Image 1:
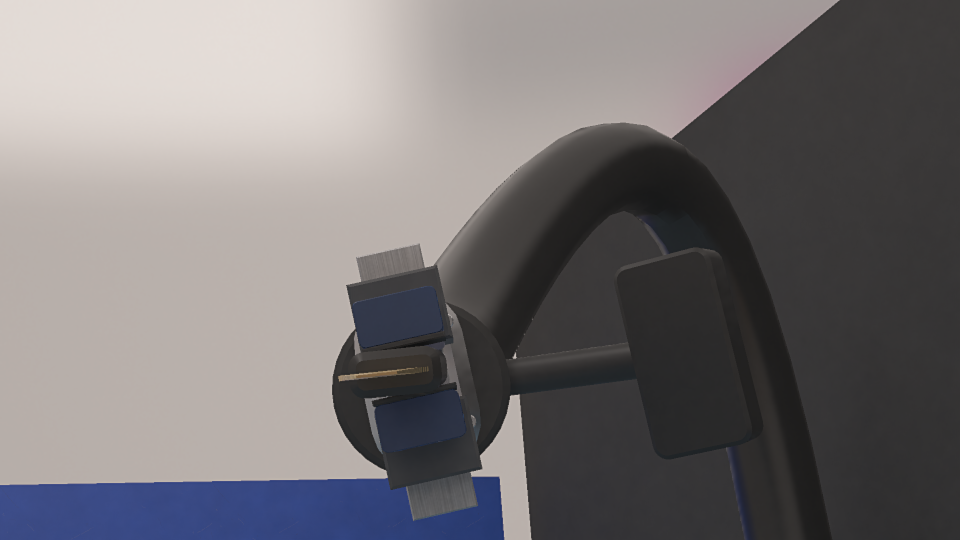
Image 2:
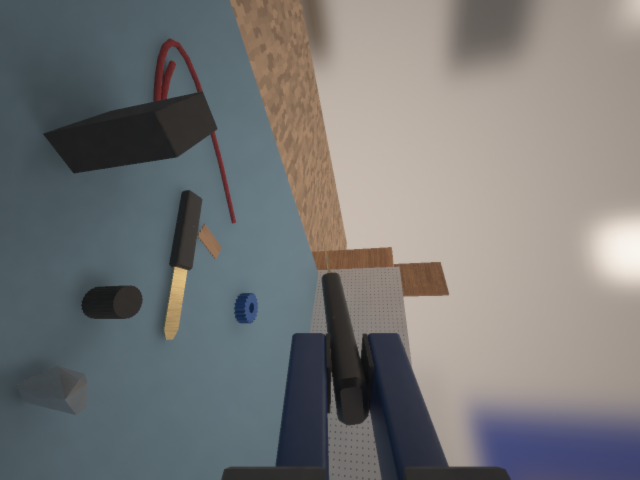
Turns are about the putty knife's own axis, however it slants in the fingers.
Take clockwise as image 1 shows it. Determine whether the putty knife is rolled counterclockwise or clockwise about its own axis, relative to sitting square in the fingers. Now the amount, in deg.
clockwise, 7°
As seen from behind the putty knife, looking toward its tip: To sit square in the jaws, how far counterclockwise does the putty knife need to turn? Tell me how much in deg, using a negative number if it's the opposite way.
-7
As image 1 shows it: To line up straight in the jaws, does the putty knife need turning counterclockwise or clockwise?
counterclockwise
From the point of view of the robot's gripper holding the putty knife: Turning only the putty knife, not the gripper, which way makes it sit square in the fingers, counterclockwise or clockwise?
clockwise
